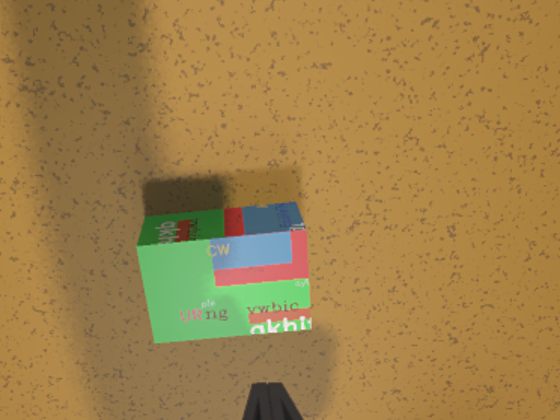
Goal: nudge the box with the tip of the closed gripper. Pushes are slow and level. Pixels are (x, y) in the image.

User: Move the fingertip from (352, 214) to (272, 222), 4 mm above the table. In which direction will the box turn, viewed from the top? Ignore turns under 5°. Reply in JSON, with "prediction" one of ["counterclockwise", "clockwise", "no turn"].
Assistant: {"prediction": "counterclockwise"}

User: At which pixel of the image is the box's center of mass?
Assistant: (226, 271)

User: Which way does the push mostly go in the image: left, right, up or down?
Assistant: left
